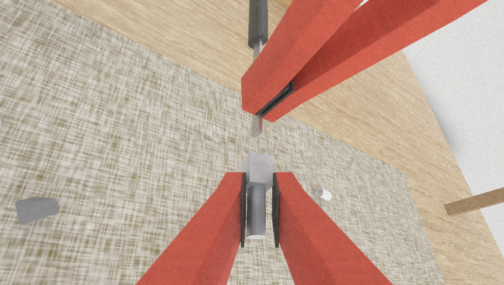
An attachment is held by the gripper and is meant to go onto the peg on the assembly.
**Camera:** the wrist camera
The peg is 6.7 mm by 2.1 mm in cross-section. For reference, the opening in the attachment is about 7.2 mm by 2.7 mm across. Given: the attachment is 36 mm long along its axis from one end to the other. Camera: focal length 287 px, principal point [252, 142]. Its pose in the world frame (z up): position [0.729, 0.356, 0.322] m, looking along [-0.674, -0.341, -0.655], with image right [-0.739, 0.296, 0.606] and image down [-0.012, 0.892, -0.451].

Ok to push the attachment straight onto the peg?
Not yet. Roll the attachment 18 deg clockwise, as seen from its back end. Then slide it straight on.
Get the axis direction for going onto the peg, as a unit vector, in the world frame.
[-0.31, -0.94, 0.11]
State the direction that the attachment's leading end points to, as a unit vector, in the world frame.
[-0.31, -0.95, 0.11]
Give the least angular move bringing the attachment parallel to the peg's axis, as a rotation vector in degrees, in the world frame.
[0, 0, 0]
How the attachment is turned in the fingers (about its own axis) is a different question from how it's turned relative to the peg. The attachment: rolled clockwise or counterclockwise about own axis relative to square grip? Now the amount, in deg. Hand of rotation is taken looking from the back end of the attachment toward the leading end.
19 deg clockwise
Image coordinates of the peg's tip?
[256, 134]
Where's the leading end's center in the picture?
[256, 160]
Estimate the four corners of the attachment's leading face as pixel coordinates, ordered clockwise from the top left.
[250, 151], [274, 155], [261, 167], [239, 164]
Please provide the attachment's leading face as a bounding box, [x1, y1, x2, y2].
[239, 151, 274, 167]
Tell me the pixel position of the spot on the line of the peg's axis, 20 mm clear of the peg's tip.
[256, 170]
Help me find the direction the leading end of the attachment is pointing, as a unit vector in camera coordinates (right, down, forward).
[0.01, -0.89, 0.46]
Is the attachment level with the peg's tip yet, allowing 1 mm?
no
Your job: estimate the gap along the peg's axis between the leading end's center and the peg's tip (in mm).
14.4
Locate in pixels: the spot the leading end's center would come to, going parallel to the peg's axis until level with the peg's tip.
[256, 134]
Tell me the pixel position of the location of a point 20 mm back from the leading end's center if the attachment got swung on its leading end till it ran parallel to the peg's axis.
[255, 200]
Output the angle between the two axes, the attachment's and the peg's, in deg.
0
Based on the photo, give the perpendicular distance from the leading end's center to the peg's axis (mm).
0.1
